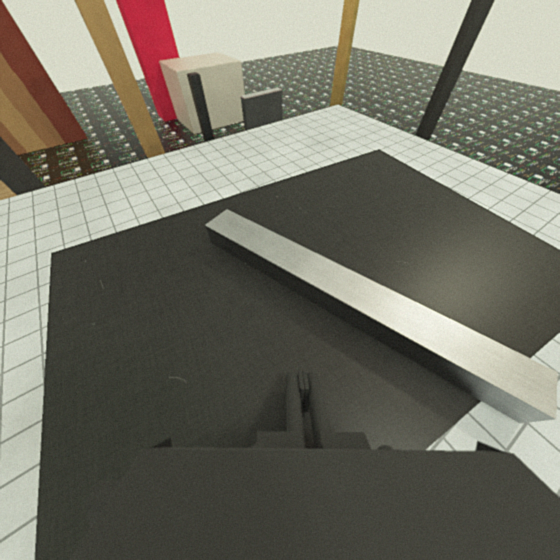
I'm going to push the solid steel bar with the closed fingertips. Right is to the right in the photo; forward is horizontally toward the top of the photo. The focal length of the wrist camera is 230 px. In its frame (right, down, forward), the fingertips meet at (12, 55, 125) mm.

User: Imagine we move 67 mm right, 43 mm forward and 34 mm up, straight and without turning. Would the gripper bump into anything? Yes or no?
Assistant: No
